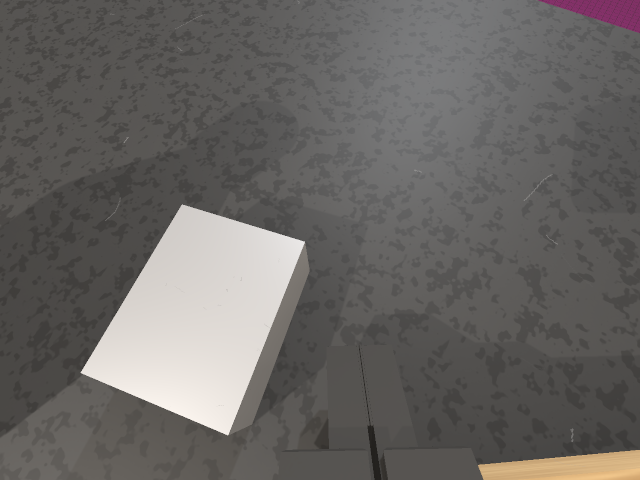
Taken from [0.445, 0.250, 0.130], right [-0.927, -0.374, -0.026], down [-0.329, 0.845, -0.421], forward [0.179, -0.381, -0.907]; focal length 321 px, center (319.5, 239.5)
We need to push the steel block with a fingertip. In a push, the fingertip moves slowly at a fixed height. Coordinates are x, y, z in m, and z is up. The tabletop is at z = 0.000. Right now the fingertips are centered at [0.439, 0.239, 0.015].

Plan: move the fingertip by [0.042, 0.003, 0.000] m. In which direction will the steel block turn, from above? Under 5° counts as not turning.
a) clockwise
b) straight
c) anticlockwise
b

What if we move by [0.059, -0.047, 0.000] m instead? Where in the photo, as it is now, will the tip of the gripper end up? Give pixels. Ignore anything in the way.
[264, 196]

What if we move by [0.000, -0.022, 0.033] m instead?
[395, 271]
